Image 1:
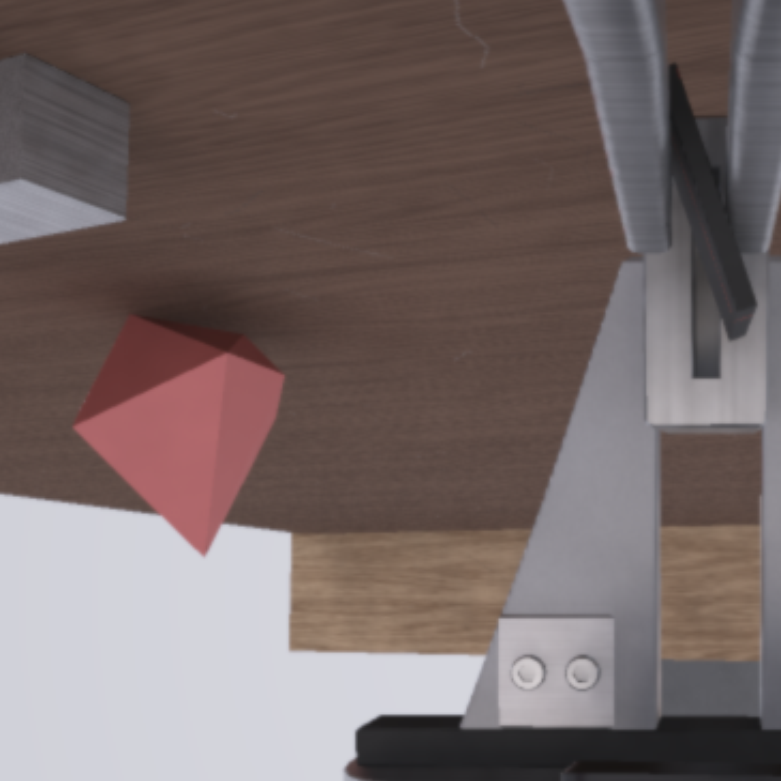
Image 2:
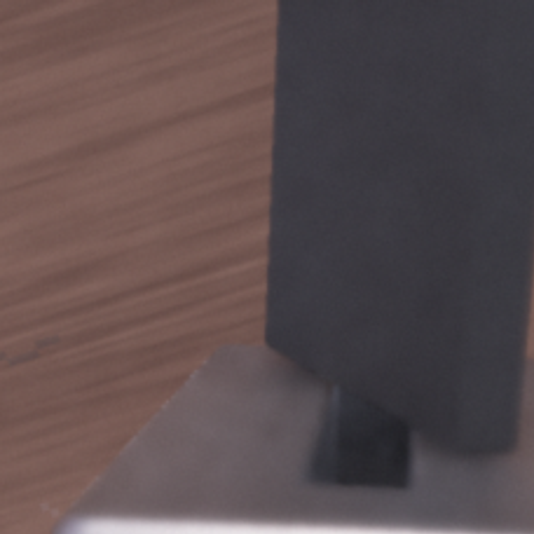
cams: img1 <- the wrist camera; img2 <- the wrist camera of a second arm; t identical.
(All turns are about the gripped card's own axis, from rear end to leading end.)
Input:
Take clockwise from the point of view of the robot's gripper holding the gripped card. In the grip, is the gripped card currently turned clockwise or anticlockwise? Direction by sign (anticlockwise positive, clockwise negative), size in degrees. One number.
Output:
19
